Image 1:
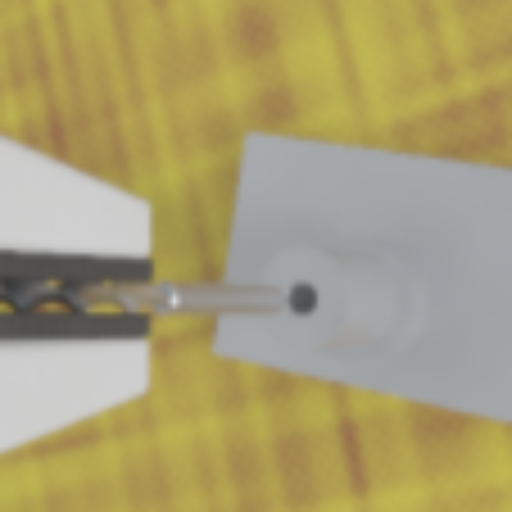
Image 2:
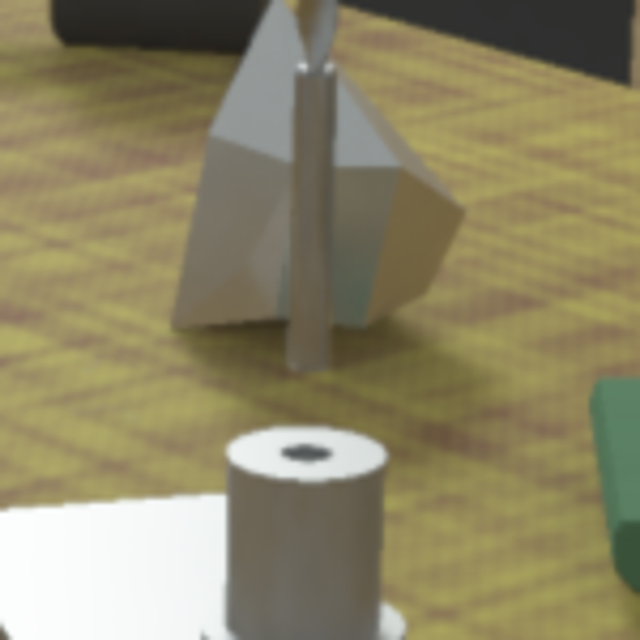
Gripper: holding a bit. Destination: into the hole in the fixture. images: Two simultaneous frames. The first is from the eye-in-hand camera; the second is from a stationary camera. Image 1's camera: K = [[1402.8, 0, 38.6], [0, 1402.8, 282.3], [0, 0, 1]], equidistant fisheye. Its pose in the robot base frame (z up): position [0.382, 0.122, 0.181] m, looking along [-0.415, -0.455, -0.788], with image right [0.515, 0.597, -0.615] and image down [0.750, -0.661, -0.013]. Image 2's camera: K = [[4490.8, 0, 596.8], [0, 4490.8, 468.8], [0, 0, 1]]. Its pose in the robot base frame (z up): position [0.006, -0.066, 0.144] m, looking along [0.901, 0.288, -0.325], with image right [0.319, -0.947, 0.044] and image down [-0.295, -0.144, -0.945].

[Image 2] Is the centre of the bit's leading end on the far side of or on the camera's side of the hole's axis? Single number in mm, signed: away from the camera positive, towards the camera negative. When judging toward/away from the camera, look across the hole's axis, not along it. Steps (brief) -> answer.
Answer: Image 2: leading end at (309, 366), hole at (306, 453)
Image 1: leading end at (275, 300), hole at (302, 299)
Let g be the gap along the axis, d the offset away from image 2's camera, and s the offset to the right in image 2
s ≈ 0.1 mm
In image 2 it looks 7.0 mm out along the axis: 0.95 g + 0.32 d = 7.0
In image 1 it looks 3.2 mm out along the axis: 0.46 g - 0.79 d + 0.4 s = 3.2
Solving: g = 7.3 mm, d = 0.2 mm
So: 0.2

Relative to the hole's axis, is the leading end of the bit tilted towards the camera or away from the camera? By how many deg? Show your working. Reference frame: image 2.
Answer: If it were straight, the bit would be seen about 72° from end-on
It's seen about 72° from end-on
Its tail end leans 72 - 72 = 0°
So: 0°
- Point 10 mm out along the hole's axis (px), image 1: (263, 298)
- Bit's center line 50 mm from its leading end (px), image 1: (8, 295)
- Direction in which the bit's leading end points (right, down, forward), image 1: [0.62, 0.02, 0.79]
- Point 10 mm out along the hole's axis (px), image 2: (309, 336)
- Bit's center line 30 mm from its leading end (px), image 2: (317, 5)
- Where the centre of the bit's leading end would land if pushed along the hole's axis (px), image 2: (307, 452)
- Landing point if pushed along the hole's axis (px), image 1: (303, 300)
